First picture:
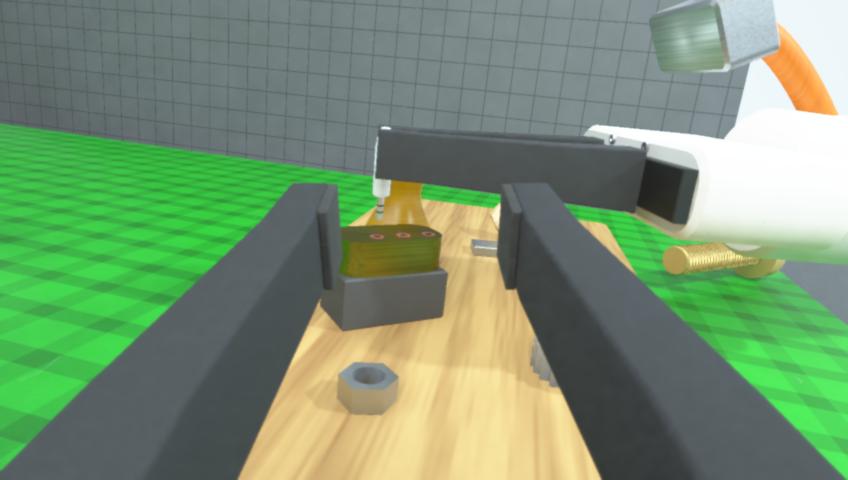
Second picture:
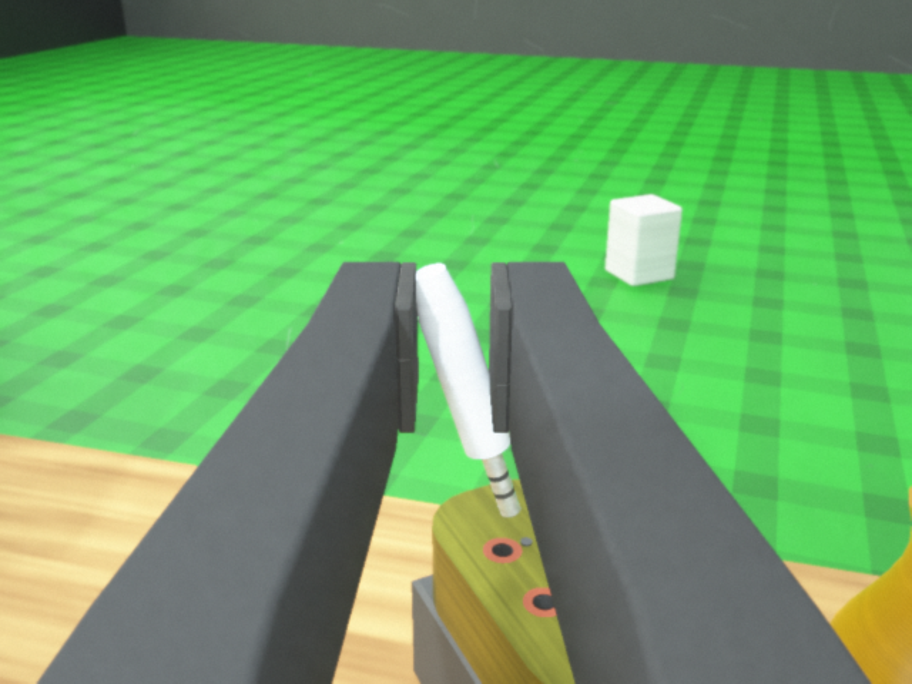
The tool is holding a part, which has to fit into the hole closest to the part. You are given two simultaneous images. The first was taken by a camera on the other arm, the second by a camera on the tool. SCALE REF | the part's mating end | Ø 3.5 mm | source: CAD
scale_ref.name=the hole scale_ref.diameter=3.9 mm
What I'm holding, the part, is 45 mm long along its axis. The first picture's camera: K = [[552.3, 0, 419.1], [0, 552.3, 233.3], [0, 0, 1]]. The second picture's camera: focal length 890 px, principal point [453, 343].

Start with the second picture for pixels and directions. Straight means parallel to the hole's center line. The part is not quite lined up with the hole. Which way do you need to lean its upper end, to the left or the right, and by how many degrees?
To the right, 17°
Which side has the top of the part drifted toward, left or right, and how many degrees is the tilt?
Left, 17°
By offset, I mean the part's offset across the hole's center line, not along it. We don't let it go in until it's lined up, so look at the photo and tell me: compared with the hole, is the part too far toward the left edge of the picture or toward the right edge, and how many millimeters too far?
Toward the right edge, 1 mm
